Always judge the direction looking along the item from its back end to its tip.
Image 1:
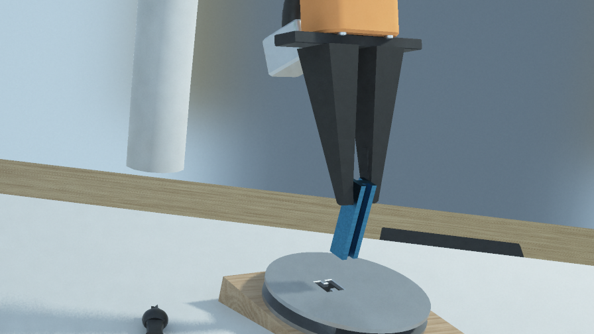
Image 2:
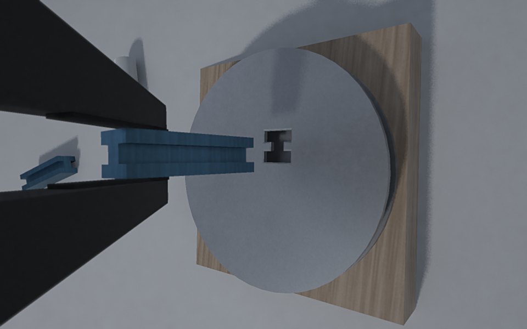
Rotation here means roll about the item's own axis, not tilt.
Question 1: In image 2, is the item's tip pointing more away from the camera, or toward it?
Away
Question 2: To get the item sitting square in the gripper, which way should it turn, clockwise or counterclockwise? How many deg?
0°
